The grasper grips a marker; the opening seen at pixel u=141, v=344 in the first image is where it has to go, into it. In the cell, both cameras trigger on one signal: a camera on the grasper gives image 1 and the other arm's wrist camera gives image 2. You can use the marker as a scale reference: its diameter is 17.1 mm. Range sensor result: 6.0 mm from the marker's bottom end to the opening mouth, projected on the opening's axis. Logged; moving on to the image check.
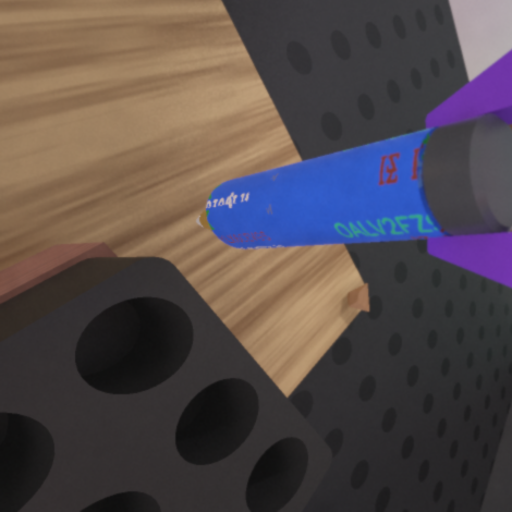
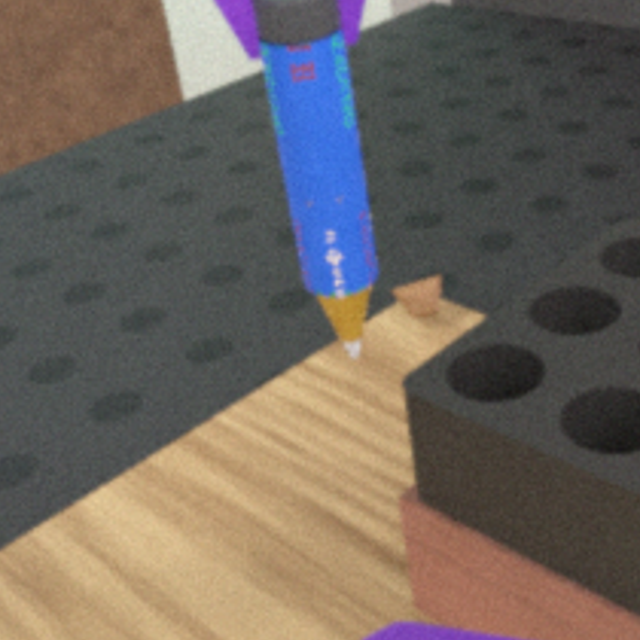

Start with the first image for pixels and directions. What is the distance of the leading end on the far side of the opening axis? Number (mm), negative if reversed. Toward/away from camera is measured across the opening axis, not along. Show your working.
The first image: leading end at (199, 221), opening at (141, 344)
The second image: leading end at (354, 355), opening at (495, 372)
Let g be the gap along the axis, d the offset away from the first image's camera, and s the offset downward in the first image
s ≈ -33.4 mm
In the first image it looks -1.7 mm out along the axis: 0.4 g + 0.86 d + 0.3 s = -1.7
In the second image it looks 6.6 mm out along the axis: 0.82 g + 0.56 d + 0.06 s = 6.6
Solving: g = 5.7 mm, d = 7.0 mm
Answer: 7.0
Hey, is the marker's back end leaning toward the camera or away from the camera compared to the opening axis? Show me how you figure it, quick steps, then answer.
If it were straight, the marker would be seen about 28° from end-on
It's seen about 23° from end-on
Its back end leans 28 - 23 = 5° toward the camera, so its leading end points away from the camera
Answer: toward
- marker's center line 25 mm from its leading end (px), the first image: (248, 213)
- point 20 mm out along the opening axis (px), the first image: (183, 353)
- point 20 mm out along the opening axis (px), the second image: (489, 301)
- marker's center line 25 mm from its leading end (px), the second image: (340, 271)
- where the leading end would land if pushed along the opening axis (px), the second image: (357, 376)
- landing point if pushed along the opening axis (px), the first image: (187, 222)
